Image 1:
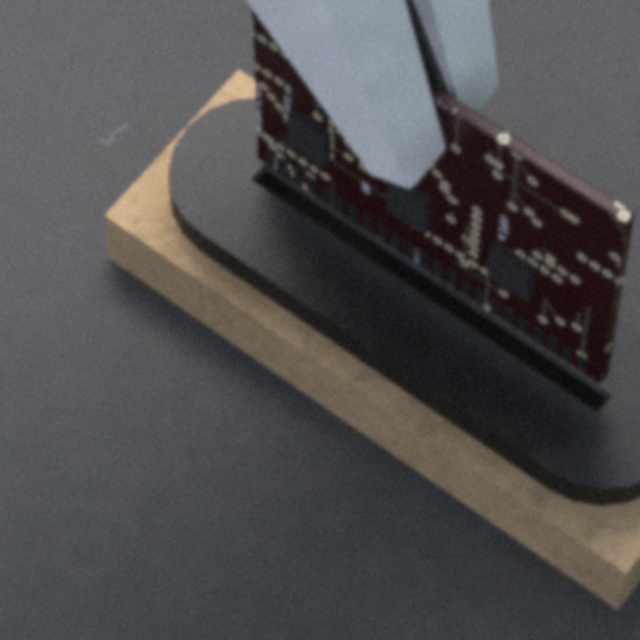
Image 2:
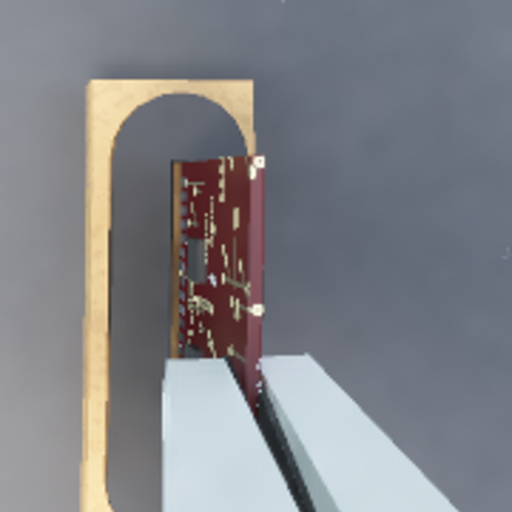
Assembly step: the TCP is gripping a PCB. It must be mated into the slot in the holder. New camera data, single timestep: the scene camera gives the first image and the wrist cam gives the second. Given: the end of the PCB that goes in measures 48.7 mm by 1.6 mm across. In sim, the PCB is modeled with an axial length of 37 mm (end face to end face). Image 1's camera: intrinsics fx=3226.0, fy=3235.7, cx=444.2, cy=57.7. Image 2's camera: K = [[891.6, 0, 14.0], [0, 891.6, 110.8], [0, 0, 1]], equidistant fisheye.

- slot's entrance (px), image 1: [428, 285]
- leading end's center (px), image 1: [429, 265]
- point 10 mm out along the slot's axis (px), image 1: [431, 243]
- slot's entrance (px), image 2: [178, 326]
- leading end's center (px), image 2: [183, 332]
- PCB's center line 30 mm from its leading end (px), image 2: [236, 376]
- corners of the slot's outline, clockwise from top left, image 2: [173, 163], [186, 163], [179, 480], [166, 481]
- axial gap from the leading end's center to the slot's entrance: 4.7 mm
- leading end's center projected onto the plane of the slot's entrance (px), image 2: [177, 327]
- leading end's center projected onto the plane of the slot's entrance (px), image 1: [428, 284]
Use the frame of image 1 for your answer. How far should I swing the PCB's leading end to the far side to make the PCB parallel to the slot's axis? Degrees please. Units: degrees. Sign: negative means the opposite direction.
0
